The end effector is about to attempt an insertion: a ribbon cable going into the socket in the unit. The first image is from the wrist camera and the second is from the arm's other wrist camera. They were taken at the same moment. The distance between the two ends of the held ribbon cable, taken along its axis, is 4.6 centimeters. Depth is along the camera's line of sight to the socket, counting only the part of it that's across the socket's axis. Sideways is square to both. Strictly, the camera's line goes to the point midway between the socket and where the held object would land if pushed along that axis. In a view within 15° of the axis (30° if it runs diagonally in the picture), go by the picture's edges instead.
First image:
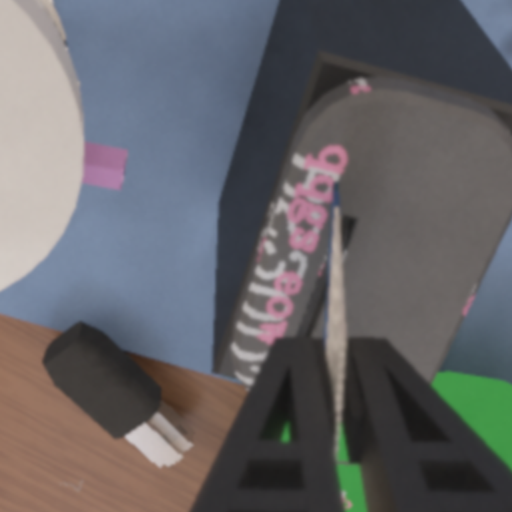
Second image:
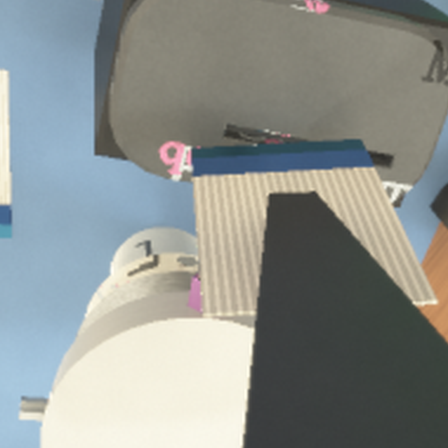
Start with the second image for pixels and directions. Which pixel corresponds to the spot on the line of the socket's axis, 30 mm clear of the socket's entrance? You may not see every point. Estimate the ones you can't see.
(358,226)
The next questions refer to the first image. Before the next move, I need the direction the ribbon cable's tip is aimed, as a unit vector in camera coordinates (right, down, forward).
[0.09, -0.48, 0.87]
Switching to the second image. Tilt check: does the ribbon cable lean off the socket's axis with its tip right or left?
right
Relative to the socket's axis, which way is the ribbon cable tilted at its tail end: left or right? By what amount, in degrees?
left, 5°
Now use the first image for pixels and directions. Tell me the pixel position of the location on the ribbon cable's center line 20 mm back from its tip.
(332,336)
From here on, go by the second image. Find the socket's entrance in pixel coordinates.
(310,147)
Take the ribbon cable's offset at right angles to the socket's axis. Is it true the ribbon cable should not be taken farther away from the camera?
No
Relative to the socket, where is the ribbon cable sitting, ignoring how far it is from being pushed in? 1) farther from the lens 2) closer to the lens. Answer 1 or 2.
2
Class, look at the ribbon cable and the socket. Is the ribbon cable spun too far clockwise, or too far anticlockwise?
anticlockwise
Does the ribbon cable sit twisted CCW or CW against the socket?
It sits twisted 16° CCW.
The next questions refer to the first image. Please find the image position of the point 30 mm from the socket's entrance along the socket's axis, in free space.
(333,422)
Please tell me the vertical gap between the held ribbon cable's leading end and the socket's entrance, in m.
0.0016 m
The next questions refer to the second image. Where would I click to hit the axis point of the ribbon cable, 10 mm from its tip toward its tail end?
(283,173)
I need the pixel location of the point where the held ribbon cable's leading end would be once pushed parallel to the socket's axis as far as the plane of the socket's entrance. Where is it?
(274,142)
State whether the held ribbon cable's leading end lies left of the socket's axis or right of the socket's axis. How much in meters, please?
left, 0.0049 m
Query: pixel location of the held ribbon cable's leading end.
(275,145)
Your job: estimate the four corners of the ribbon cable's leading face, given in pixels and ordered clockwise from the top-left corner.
(192,147), (359,138), (358,143), (192,152)
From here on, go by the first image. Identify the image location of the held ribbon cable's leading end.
(330,271)
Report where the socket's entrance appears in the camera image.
(317,301)
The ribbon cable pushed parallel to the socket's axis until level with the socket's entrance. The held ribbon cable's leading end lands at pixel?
(329,266)
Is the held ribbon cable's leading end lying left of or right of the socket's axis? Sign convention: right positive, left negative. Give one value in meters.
0.0025
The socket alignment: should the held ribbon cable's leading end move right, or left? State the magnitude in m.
left, 0.0025 m
